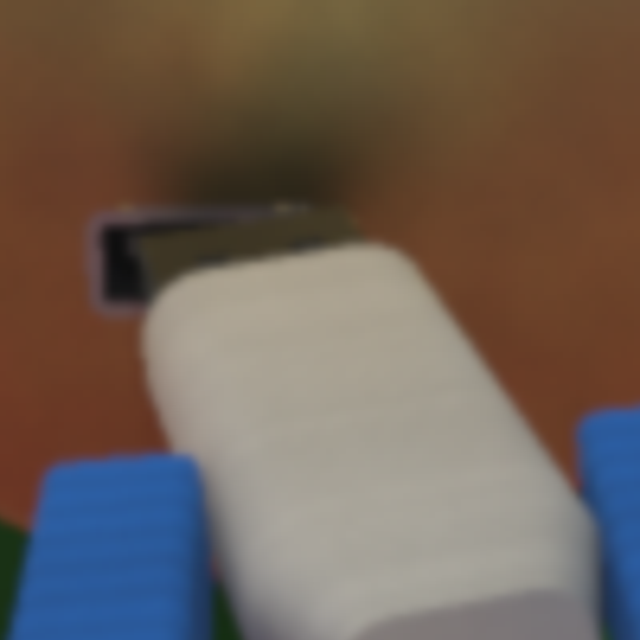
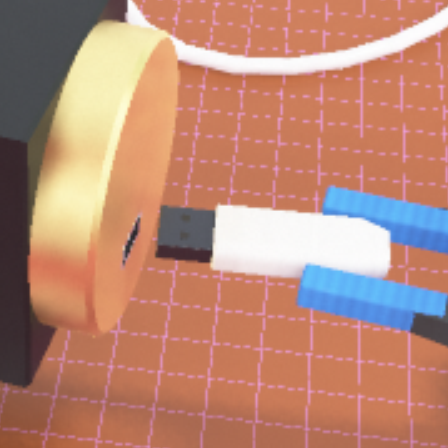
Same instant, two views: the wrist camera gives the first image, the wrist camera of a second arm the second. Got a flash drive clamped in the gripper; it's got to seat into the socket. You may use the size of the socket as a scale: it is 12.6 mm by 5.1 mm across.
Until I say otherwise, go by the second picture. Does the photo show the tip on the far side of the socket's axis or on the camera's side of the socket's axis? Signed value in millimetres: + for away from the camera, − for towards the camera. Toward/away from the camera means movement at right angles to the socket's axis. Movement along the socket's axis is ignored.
0
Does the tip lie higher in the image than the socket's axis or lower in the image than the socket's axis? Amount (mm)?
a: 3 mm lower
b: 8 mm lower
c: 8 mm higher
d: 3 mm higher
d
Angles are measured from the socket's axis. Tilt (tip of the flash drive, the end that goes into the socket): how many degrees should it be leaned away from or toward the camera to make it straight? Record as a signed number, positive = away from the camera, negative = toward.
9°
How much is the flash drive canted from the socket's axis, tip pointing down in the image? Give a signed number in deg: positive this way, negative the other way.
7
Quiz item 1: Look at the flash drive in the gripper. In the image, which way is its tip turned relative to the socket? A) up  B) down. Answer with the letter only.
B
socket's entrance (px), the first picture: [206, 261]
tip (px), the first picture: [245, 256]
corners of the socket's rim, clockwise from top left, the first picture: [99, 223], [311, 218], [313, 299], [102, 304]
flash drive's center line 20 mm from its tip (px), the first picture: [317, 391]
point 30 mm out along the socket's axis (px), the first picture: [189, 468]
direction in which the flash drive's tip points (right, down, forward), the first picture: [-0.21, -0.20, 0.96]
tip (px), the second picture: [158, 231]
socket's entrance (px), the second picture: [131, 240]
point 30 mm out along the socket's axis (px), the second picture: [266, 270]
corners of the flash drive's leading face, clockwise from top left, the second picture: [161, 204], [159, 218], [155, 258], [156, 244]
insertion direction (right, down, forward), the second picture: [-0.94, -0.23, 0.24]
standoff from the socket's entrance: 5 mm
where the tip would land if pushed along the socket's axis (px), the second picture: [134, 226]
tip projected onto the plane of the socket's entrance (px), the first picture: [246, 227]
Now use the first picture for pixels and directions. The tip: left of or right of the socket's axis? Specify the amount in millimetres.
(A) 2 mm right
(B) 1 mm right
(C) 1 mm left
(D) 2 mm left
A
